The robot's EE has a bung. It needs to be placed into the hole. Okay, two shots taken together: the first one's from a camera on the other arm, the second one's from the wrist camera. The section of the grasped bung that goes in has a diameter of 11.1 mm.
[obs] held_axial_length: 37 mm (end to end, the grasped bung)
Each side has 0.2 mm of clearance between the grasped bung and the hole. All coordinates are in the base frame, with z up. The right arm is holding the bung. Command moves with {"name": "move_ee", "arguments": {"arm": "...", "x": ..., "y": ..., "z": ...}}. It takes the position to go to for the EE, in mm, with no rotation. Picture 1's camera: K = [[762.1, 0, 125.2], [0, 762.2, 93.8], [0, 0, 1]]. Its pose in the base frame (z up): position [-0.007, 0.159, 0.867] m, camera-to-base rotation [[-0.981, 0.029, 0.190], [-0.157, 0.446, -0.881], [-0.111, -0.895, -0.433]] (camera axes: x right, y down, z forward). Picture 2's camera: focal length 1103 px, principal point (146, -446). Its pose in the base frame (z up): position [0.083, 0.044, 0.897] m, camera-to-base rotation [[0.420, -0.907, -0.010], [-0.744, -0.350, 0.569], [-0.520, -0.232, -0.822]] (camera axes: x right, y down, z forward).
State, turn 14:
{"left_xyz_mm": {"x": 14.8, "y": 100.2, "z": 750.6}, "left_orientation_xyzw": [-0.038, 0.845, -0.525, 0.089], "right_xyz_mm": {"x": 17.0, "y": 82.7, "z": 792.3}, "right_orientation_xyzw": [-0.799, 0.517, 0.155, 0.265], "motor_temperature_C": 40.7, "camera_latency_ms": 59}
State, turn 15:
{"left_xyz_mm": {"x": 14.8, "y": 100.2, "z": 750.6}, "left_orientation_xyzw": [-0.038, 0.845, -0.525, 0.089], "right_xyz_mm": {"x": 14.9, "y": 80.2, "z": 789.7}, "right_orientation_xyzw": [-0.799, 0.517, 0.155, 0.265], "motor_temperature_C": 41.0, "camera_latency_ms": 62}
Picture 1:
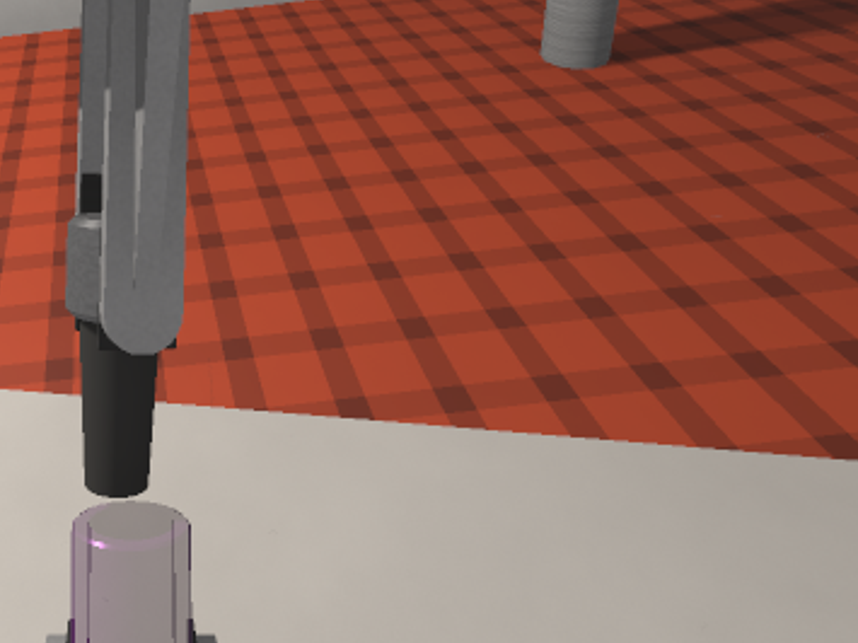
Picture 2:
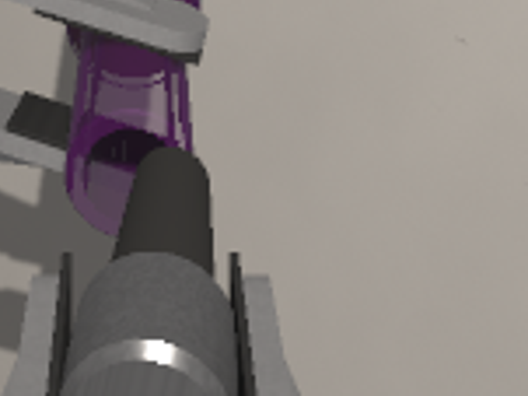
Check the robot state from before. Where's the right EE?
{"x": 14.9, "y": 80.2, "z": 789.7}
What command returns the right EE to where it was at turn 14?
{"name": "move_ee", "arguments": {"arm": "right", "x": 17.0, "y": 82.7, "z": 792.3}}
